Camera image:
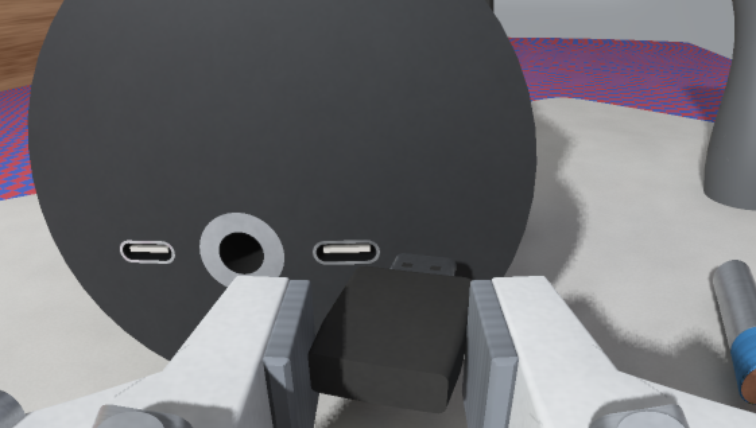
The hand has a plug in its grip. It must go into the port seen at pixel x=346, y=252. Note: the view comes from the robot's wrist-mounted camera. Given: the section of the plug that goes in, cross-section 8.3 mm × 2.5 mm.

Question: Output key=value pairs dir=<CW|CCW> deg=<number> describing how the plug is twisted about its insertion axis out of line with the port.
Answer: dir=CW deg=2
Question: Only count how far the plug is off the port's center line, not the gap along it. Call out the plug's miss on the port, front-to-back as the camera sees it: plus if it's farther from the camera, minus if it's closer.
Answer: -1.1 mm
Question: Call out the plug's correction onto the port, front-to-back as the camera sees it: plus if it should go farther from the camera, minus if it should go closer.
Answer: +1.1 mm
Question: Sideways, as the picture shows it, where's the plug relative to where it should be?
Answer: Too far right
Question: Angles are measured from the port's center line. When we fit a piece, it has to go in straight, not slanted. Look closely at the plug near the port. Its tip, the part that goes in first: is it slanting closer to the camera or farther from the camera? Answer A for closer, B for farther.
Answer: A
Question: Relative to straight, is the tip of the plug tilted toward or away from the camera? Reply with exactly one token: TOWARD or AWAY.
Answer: TOWARD
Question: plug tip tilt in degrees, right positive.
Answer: 14
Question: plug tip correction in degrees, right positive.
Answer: -14
